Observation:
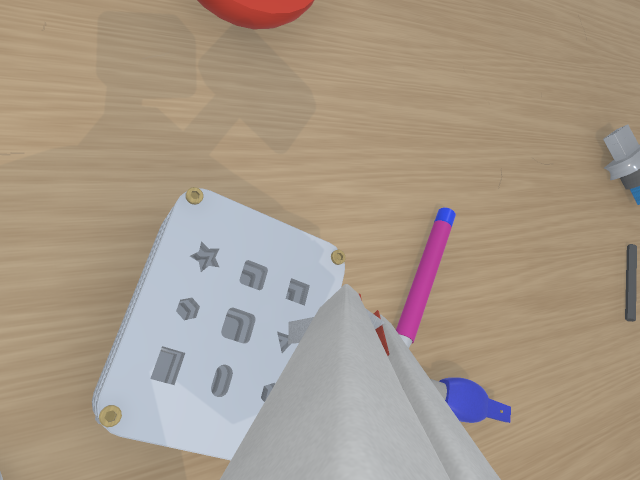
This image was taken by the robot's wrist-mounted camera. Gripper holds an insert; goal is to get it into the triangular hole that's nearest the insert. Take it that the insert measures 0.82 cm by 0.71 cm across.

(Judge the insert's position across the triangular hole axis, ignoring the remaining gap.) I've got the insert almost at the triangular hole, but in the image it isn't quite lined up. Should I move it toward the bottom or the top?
bottom

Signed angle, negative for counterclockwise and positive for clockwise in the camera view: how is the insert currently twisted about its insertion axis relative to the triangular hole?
14°

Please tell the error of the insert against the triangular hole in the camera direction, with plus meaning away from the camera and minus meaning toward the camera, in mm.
-2.3 mm

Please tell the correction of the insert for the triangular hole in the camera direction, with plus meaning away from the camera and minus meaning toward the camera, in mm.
+2.3 mm

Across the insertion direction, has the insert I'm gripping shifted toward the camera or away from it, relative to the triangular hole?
It has shifted toward the camera.
